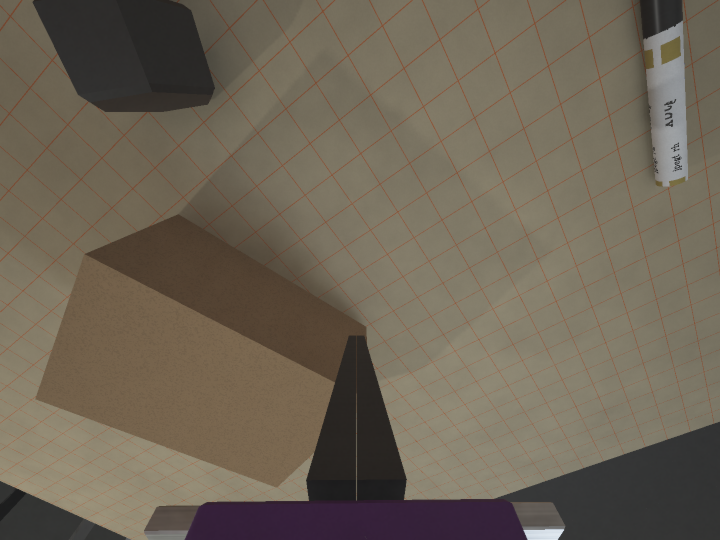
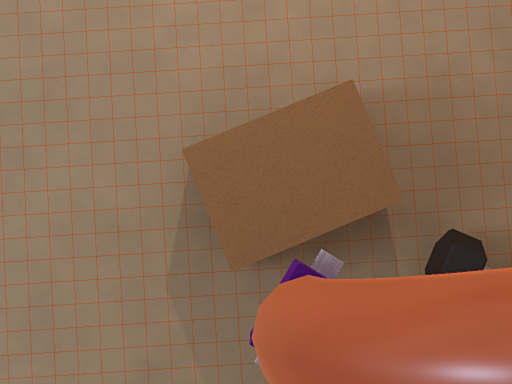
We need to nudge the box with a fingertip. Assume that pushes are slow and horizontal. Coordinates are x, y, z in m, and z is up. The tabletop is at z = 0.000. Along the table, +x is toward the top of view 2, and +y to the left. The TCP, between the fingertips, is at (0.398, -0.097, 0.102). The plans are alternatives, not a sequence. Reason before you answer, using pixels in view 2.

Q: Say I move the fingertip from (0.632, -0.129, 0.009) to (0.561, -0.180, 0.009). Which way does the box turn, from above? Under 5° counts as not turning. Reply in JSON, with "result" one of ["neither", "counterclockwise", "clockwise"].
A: Center of mass: (290, 178)
Path: (314, 81) to (360, 144)
Looking along the push, its line passes 0.090 m left of the center of mass.
Pushing on the left turns it clockwise.
Answer: {"result": "clockwise"}

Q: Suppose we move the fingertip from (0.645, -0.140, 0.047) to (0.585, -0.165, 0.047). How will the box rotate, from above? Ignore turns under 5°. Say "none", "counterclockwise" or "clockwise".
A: Center of mass: (290, 178)
Path: (328, 61) to (352, 116)
Looking along the push, its line passes 0.087 m left of the center of mass.
Pushing on the left turns it clockwise.
Answer: clockwise

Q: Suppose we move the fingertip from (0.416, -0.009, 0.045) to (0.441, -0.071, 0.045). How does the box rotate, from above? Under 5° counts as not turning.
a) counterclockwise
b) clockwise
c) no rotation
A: Center of mass: (290, 178)
Path: (206, 276) to (264, 251)
Looking along the push, its line passes 0.062 m right of the center of mass.
Pushing on the right turns it counterclockwise.
Answer: a

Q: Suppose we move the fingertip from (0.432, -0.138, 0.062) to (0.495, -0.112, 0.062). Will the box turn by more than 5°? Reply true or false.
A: Center of mass: (290, 178)
Path: (329, 261) to (303, 200)
Looking along the push, its line passes 0.002 m right of the center of mass.
That leaves almost no lever to turn it.
Answer: false
